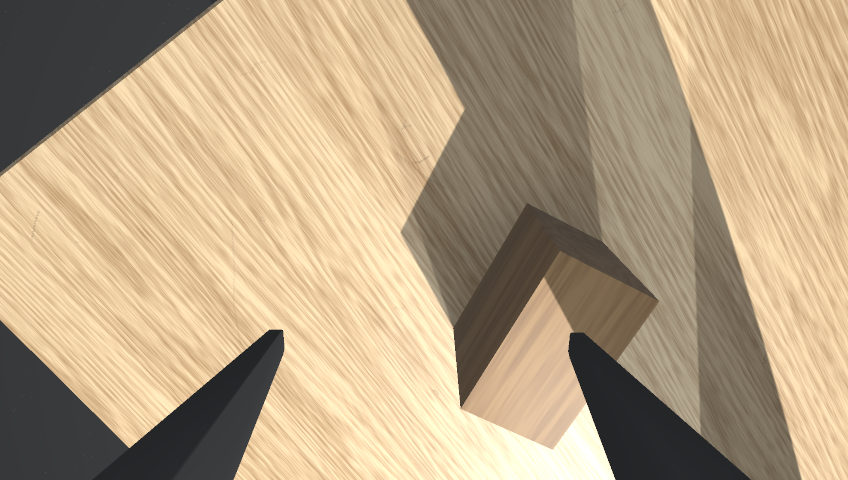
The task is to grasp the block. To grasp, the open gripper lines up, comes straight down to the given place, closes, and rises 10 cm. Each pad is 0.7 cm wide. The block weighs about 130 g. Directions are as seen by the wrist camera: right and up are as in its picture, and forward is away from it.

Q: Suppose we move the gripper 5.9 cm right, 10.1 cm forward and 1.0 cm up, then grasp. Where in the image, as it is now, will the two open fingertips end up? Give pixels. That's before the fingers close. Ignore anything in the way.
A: (481, 272) and (642, 273)

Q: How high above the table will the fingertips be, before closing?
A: 3.0 cm

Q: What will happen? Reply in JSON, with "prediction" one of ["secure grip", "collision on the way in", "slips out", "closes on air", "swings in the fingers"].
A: {"prediction": "secure grip"}
